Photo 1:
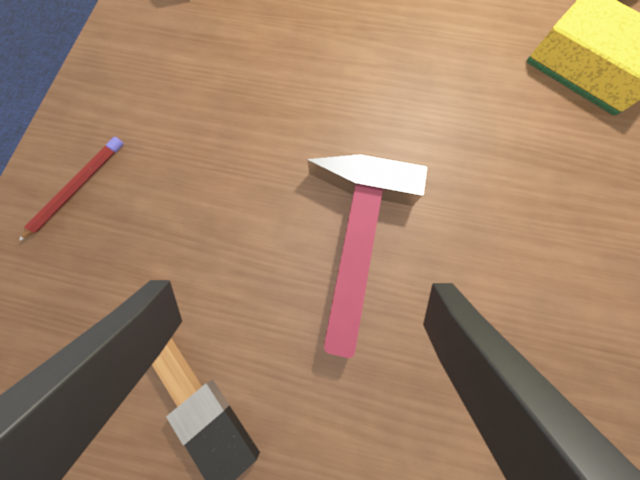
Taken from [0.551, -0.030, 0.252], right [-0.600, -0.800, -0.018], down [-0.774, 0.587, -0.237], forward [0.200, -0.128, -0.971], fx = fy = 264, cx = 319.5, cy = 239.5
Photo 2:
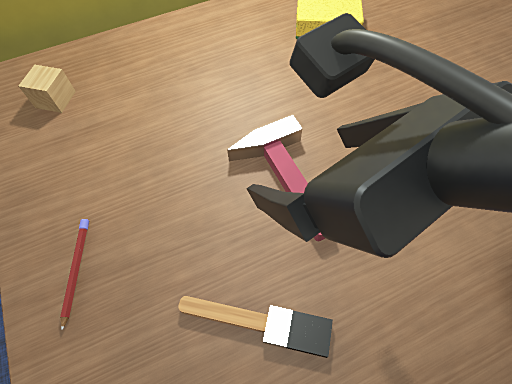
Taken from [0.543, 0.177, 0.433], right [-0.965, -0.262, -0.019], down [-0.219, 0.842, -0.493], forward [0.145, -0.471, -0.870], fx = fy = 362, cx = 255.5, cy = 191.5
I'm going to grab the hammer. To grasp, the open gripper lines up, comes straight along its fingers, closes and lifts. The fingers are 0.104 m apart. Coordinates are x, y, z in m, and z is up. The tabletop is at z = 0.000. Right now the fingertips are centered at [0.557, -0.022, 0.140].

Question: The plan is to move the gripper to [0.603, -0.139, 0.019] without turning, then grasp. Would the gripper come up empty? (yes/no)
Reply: no

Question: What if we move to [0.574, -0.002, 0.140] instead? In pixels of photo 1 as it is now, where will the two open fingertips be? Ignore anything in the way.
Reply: [116, 297] and [364, 301]

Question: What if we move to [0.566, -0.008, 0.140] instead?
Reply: [137, 304] and [387, 308]
